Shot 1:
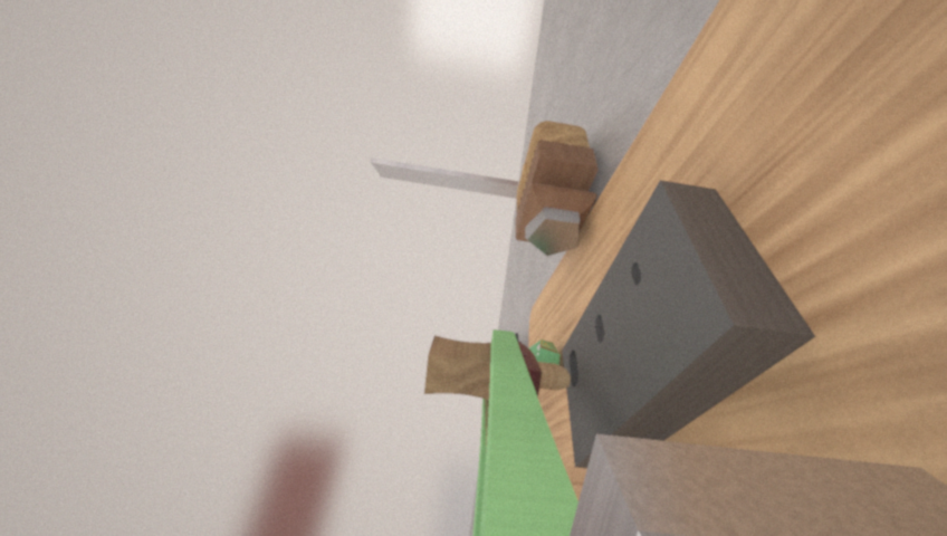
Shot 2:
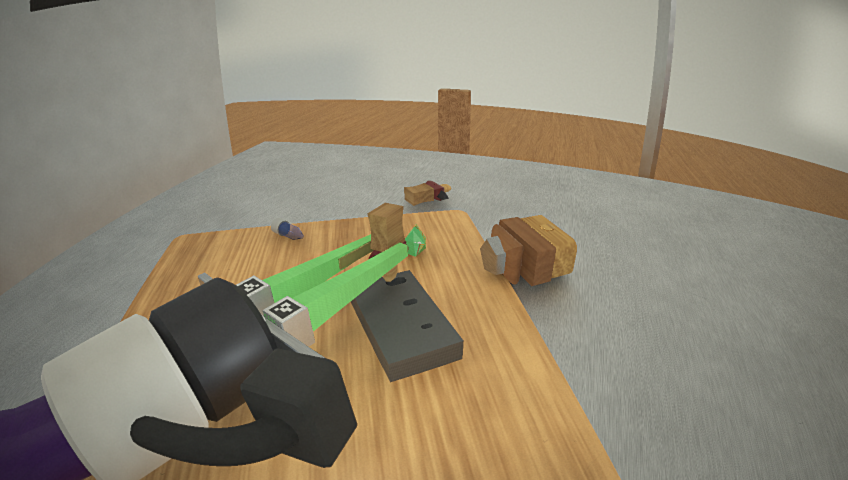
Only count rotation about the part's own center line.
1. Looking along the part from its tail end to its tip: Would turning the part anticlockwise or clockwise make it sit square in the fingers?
clockwise

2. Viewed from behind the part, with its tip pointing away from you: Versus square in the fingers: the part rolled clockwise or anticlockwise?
anticlockwise
